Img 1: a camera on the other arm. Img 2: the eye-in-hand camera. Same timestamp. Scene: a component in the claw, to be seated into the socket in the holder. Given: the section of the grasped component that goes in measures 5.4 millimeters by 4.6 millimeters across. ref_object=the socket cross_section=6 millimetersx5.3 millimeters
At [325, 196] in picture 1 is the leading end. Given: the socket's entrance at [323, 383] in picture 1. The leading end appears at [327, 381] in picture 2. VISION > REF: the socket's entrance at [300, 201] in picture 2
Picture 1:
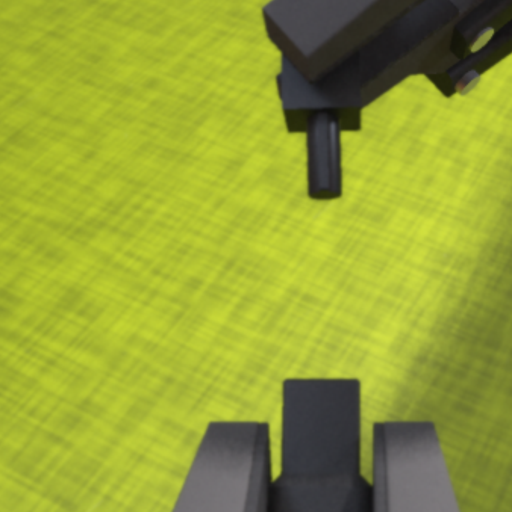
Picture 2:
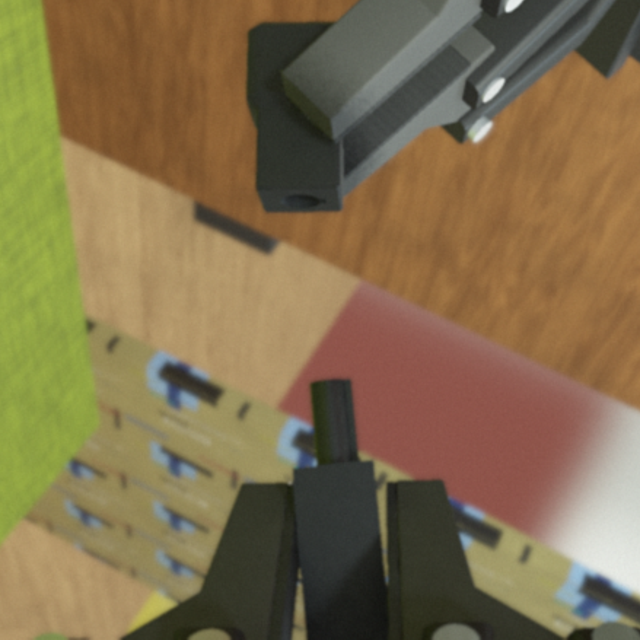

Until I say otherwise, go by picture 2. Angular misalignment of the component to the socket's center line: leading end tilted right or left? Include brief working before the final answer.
Leading end at [327, 381]
20 mm back along its center line: [342, 545]
If it were straight, that would be at [327, 546]
The difference has a component of 15.0 px right
At about 8.29 px/mm, that's 15.0 / 8.29 = 1.8 mm
Its tail end leans asin(1.8 / 20) = 5° that way, so its leading end points left
So: left
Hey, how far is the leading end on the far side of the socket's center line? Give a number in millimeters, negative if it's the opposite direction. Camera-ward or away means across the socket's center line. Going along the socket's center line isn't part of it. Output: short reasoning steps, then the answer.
Picture 2: leading end at [327, 381], socket at [300, 201]
Picture 1: leading end at [325, 196], socket at [323, 383]
Let g be the gap along the axis, d the offset away from picture 2's camera, and s the offset to the right in picture 2
s ≈ 3.5 mm
In picture 2 it looks 22.5 mm out along the axis: 0.94 g + 0.35 d - 0.01 s = 22.5
In picture 1 it looks 0.0 mm across the axis (right is positive): -0.99 d - 0.12 s = 0.0
Solving: g = 24.1 mm, d = -0.4 mm
So: -0.4
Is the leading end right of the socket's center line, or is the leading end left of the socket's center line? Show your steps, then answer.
Leading end at [327, 381], socket at [300, 201]
Gap along the axis ≈ 24.2 mm
Pushed straight in, it lands at [327, 200]
Its miss has a component of 26.5 px right
Scale that way ≈ 7.53 px/mm
Offset = 26.5 / 7.53 = 3.5 mm
So: right
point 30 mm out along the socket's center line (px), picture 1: [325, 164]
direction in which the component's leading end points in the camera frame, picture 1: [0.03, 0.98, -0.18]
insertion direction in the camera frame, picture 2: [-0.02, -0.97, 0.25]
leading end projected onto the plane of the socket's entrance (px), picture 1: [323, 379]
